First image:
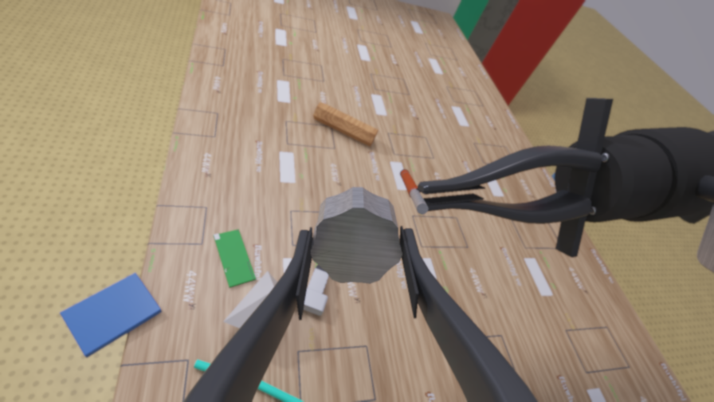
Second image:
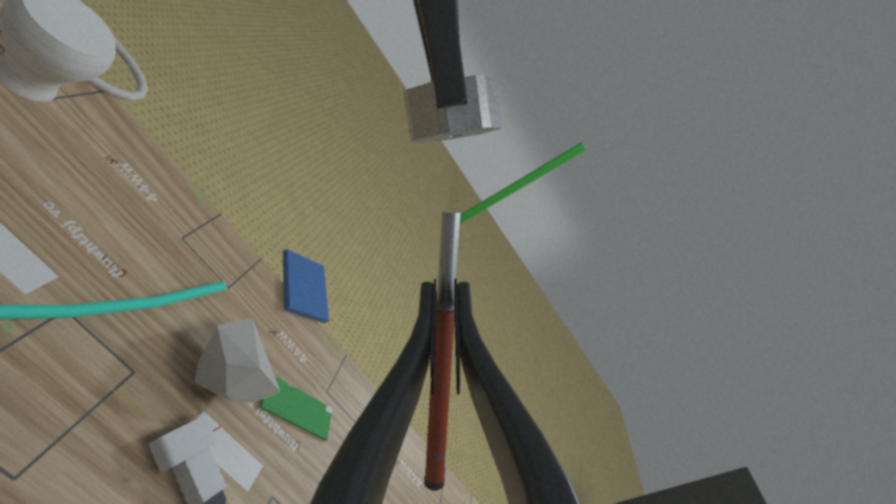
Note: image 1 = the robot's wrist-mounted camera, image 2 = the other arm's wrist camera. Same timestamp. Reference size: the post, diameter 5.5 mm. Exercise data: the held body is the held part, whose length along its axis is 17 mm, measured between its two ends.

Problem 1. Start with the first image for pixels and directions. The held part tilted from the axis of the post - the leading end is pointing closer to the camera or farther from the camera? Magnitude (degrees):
closer, 12 deg
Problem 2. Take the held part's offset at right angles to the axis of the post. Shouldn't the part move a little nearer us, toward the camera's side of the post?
No
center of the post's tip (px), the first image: x=422, y=209
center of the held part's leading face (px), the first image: x=356, y=224
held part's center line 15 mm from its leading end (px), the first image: x=356, y=245
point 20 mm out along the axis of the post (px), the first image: x=429, y=222
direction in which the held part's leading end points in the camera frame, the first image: [0.00, -0.46, 0.89]
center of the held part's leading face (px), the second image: x=455, y=135
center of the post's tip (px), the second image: x=451, y=212
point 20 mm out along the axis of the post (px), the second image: x=455, y=146
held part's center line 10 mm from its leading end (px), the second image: x=451, y=107
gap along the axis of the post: 26.8 mm
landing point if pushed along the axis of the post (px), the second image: x=451, y=208
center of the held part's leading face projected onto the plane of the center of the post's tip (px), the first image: x=358, y=206
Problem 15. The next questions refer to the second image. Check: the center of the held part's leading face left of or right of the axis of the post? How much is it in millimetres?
0.0 mm
